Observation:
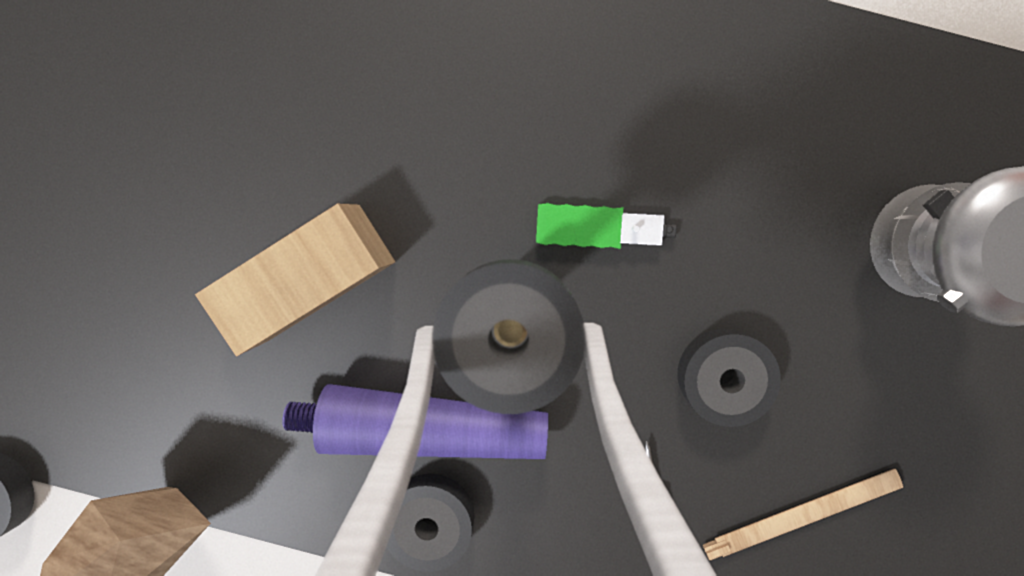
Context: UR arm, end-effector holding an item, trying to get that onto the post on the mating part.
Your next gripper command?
It's lined up and straight, so slide it straight on.

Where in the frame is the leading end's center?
[510, 329]

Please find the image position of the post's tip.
[510, 330]

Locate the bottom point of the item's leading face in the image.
[510, 397]

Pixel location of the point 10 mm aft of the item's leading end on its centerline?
[508, 339]

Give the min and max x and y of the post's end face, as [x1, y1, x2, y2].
[498, 318, 522, 343]

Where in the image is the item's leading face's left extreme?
[440, 329]

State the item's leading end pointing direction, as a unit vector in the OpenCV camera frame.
[0.03, -0.12, 0.99]

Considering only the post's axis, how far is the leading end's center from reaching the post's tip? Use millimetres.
Unclear from nearly end-on: roughly 0 to 12 mm. A look from the side would settle it.

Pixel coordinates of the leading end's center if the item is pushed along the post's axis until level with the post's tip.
[510, 329]
